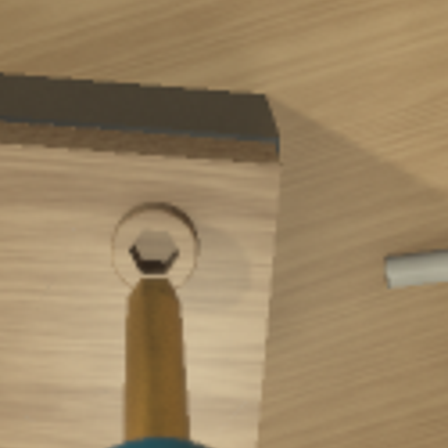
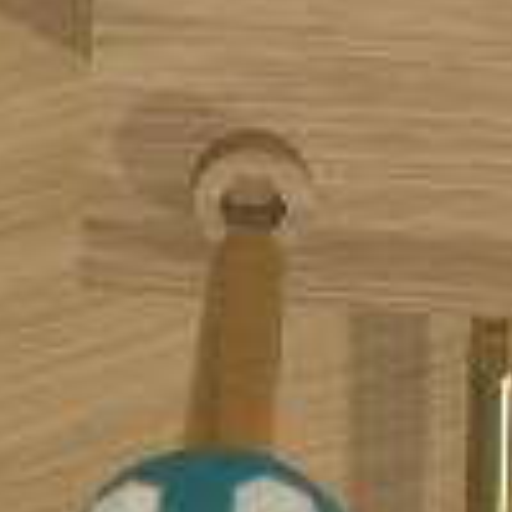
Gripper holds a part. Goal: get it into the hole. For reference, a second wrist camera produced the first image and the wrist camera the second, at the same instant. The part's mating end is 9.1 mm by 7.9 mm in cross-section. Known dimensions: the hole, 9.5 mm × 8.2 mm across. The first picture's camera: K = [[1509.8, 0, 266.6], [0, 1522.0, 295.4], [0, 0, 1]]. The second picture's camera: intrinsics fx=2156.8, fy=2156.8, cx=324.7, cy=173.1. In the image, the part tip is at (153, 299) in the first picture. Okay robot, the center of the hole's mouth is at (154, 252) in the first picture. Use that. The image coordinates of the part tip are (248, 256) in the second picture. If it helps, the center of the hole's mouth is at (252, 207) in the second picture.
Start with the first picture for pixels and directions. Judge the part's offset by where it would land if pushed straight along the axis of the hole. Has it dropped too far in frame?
Yes
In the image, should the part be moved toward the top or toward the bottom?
Top
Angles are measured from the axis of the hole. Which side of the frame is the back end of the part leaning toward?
Right
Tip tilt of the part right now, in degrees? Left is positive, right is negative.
+2°
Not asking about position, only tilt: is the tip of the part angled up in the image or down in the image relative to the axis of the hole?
up
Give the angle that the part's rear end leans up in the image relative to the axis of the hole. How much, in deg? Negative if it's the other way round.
-4
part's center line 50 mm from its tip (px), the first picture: (156, 418)
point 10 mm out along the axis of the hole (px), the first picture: (152, 265)
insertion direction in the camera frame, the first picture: [-0.04, -0.25, 0.97]
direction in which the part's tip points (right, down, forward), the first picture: [-0.08, -0.33, 0.94]
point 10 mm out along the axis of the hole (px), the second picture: (252, 237)
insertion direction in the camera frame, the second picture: [-0.03, -0.36, 0.93]
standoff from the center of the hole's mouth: 23 mm
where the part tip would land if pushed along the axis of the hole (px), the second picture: (248, 187)
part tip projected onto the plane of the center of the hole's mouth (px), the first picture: (157, 267)
